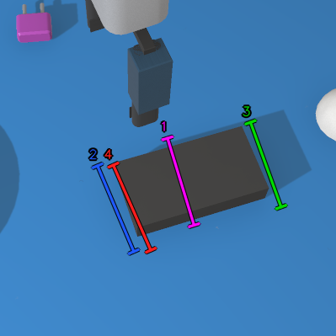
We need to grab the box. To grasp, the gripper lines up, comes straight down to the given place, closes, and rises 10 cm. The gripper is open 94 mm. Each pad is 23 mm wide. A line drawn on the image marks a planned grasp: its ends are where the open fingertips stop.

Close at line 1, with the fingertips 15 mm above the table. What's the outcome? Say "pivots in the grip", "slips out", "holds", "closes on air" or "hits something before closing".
holds
